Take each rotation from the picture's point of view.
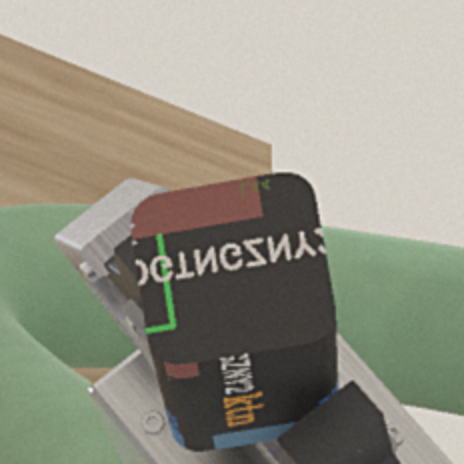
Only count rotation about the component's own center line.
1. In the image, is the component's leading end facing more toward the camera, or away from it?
Toward
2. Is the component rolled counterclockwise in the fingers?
No
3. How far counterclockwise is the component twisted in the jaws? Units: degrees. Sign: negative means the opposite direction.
-30
